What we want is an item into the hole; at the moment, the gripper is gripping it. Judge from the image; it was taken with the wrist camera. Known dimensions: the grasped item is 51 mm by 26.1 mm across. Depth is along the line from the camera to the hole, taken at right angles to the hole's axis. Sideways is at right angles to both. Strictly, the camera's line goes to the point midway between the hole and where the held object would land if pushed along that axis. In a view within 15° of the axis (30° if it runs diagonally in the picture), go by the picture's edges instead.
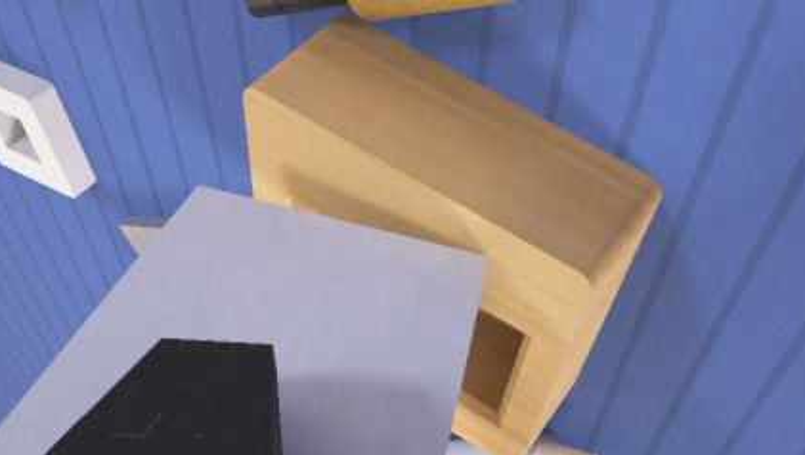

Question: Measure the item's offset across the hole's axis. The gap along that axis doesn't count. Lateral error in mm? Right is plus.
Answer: -11.9 mm
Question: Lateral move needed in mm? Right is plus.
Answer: 11.9 mm
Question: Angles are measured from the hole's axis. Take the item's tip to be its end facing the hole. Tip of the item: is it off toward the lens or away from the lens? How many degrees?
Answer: Away from the lens, 25°
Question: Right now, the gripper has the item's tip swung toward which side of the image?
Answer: Left
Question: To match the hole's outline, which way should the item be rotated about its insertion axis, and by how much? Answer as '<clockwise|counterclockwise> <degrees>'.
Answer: clockwise 3
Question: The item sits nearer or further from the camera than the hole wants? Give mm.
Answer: Nearer, 14.7 mm.
